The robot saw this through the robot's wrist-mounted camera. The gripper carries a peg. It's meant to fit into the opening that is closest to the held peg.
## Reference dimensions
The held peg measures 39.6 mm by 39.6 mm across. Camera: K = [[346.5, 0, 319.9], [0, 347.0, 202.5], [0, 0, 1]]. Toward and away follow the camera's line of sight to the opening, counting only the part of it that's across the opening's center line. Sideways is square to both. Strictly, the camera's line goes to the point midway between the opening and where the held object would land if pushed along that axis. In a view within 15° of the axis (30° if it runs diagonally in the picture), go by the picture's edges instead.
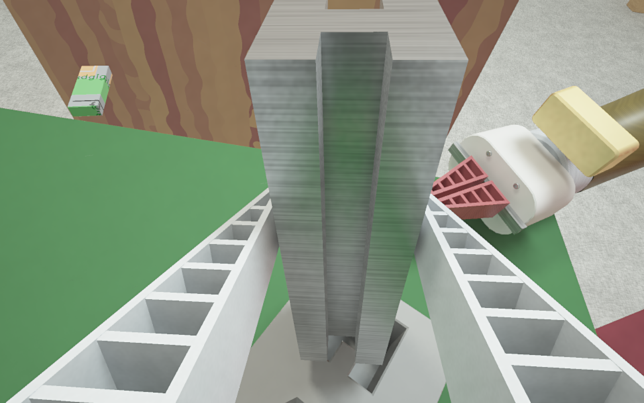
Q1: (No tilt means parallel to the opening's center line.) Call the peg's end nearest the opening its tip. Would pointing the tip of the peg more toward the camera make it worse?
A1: Yes
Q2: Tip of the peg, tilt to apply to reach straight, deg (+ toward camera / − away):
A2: -2°
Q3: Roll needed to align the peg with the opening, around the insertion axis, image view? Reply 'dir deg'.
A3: cw 31
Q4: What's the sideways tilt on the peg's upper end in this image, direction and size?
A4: Left, 10°
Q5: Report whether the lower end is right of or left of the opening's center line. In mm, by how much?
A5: left, 10.9 mm
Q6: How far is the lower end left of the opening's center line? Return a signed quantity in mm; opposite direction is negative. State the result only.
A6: +10.9
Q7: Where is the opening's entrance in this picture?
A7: (358, 335)
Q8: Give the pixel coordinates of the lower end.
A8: (342, 323)
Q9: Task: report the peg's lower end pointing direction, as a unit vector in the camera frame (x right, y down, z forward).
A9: [0.03, 0.69, 0.72]
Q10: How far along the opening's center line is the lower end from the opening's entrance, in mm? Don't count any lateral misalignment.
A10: 14.8 mm
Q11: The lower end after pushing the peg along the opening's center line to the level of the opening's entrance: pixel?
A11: (338, 331)
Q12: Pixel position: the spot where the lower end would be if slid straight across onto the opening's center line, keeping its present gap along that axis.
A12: (364, 327)
